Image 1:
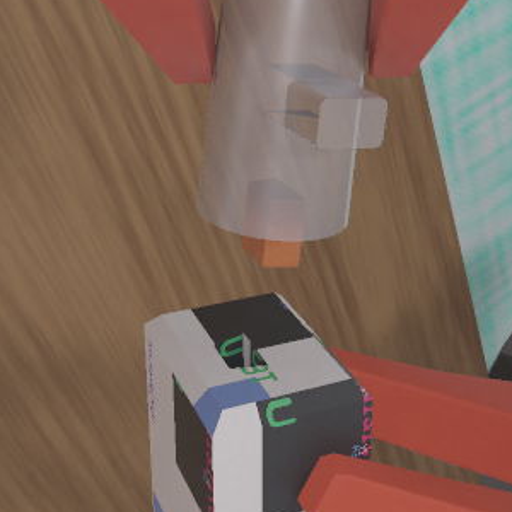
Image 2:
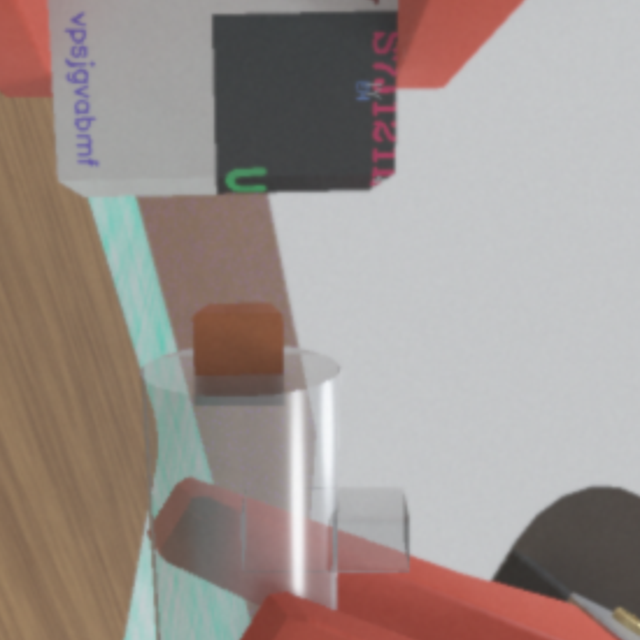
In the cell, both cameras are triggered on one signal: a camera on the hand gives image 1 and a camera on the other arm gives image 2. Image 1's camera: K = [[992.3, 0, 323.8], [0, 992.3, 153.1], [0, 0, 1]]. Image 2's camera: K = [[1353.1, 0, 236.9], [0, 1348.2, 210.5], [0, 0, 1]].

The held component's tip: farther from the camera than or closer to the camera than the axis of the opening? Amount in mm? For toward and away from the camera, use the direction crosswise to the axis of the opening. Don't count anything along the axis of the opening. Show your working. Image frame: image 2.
Image 2: tip at (238,307), opening at (238,166)
Image 1: tip at (267,255), opening at (238,352)
Let g be the gap along the axis, d the offset away from image 2's camera, and s the offset to the right in image 2
s ≈ -0.2 mm
In image 2 it looks 13.6 mm out along the axis: 0.97 g - 0.23 d = 13.6
In image 1 it looks 3.9 mm across the axis (right is positive): -0.94 d + 0.35 s = 3.9
Solving: g = 13.0 mm, d = -4.2 mm
Answer: 4.2 mm closer
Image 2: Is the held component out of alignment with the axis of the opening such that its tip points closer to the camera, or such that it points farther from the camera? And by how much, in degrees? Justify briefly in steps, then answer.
Tip at (238,307)
30 mm back along its center line: (245,604)
If it were straight, that would be at (244,587)
The difference has a component of 18.8 px closer to the camera
At about 5.34 px/mm, that's 18.8 / 5.34 = 3.5 mm
Its back end leans asin(3.5 / 30) = 7° that way, so its tip points farther from the camera
Answer: 7° farther
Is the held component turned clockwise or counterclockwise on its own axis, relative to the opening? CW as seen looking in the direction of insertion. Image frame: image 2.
Counterclockwise
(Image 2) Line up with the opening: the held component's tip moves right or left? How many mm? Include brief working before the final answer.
Tip at (238,307), opening at (238,166)
Gap along the axis ≈ 12.9 mm
Pushed straight in, it lands at (236,176)
Its miss has a component of 2.3 px left
Scale that way ≈ 10.58 px/mm
Offset = 2.3 / 10.58 = 0.2 mm
Answer: 0.2 mm right
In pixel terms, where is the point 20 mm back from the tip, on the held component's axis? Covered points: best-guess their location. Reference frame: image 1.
(284,104)
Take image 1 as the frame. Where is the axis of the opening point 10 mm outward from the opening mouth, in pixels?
(237,283)
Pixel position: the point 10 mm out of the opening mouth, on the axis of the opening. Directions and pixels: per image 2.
(240,265)
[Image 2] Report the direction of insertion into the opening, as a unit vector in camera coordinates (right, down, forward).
[-0.02, -0.97, -0.26]
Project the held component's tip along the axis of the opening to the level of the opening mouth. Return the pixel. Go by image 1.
(267,344)
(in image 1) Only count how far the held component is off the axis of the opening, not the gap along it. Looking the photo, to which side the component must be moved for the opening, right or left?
Left
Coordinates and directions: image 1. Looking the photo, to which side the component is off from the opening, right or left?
Right
